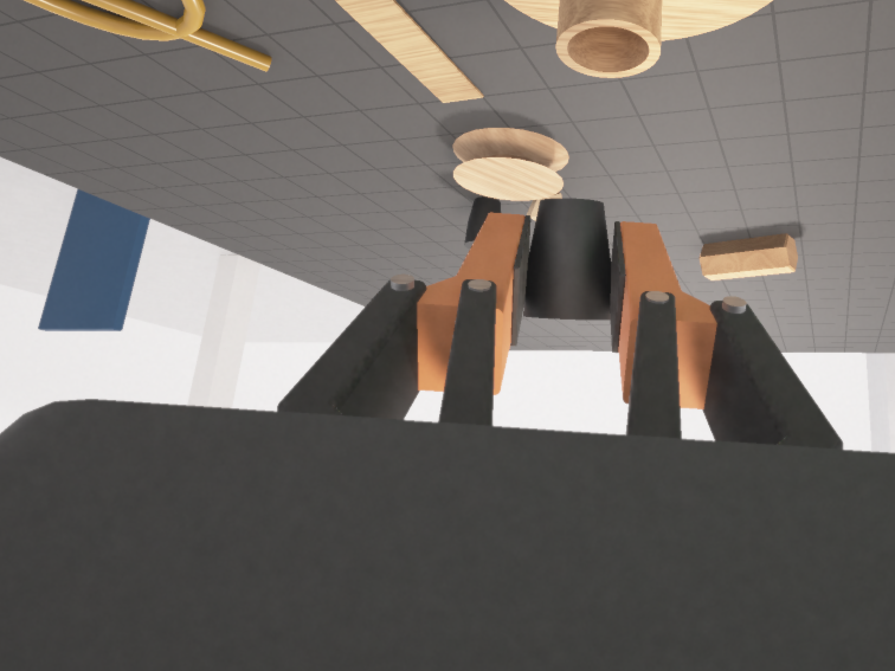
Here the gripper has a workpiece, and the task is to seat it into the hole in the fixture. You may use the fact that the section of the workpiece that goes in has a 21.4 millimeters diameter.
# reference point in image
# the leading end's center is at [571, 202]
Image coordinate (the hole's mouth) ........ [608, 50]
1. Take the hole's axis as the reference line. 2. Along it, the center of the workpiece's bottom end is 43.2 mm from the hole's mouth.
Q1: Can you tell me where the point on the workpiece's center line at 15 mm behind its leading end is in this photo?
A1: [569, 259]

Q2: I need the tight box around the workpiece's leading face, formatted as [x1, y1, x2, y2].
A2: [540, 198, 603, 206]

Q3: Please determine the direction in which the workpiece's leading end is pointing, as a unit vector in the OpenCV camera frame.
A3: [0.04, -1.00, 0.06]

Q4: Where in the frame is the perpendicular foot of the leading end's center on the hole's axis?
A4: [599, 198]

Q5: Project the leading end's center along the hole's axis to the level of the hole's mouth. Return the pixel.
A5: [581, 57]

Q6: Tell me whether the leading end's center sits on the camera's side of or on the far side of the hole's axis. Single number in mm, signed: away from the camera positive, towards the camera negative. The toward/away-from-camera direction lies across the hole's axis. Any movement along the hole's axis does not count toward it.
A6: 4

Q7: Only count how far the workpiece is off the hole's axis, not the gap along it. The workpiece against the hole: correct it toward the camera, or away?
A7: toward the camera

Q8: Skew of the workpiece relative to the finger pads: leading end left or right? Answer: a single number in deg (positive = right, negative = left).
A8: -2

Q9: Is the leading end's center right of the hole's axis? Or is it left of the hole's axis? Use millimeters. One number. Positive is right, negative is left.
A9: -7

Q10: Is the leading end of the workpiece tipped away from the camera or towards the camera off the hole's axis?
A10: Towards

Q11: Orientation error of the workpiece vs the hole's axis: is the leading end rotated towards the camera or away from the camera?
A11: Towards

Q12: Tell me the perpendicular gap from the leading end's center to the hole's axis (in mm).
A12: 8
